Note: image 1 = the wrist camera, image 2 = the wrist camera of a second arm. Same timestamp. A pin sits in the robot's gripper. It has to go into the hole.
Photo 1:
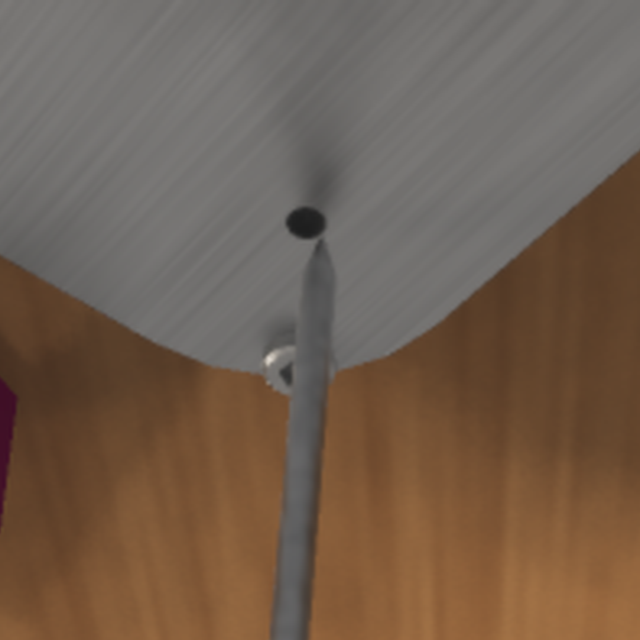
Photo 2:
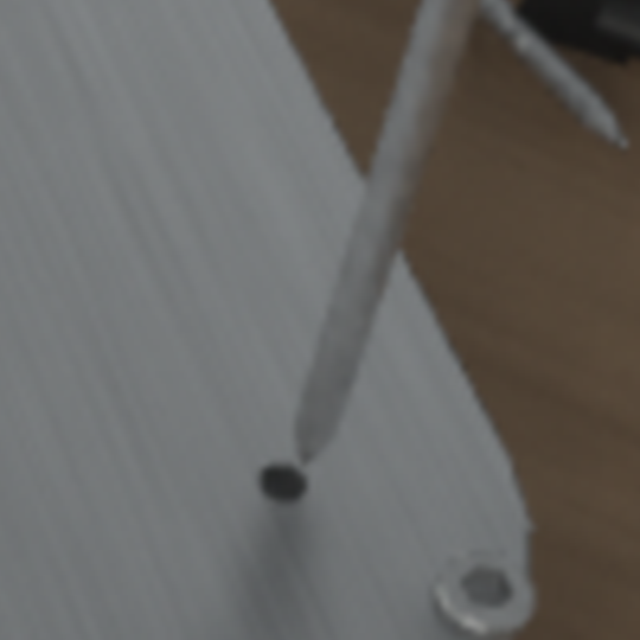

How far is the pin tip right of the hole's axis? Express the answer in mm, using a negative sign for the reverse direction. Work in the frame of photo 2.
0.8

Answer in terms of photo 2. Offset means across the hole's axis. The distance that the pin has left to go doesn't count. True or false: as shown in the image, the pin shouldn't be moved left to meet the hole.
False

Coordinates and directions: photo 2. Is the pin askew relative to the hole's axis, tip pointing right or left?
left

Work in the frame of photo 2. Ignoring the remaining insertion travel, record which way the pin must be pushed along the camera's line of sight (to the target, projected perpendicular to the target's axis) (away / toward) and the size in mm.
Toward, 0.8 mm

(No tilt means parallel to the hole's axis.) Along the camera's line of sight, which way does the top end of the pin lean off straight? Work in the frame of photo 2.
Toward the camera

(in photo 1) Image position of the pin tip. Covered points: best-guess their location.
(322, 239)

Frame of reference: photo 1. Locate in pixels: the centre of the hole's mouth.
(306, 223)

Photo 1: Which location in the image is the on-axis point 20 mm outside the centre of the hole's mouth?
(300, 458)

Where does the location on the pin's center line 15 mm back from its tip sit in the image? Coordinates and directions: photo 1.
(307, 420)

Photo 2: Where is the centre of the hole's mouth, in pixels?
(282, 482)

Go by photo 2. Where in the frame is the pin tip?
(303, 463)

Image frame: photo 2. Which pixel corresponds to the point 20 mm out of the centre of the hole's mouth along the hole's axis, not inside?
(351, 216)

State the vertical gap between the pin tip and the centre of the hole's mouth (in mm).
0.9

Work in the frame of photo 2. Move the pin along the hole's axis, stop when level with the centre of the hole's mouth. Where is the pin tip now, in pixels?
(300, 474)

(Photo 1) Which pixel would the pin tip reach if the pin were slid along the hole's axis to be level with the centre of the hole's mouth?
(322, 229)
